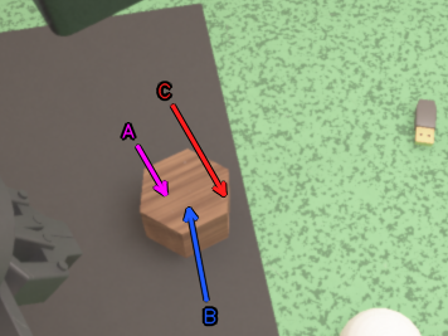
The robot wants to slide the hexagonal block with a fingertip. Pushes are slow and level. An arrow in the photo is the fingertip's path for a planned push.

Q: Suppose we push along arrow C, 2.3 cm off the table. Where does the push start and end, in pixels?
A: From [172, 106] to [224, 194]

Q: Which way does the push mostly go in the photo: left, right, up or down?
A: down

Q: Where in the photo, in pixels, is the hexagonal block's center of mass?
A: [187, 203]

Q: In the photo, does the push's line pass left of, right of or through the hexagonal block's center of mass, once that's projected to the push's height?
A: Right of it

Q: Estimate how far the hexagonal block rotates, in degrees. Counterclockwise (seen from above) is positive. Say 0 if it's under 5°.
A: -49
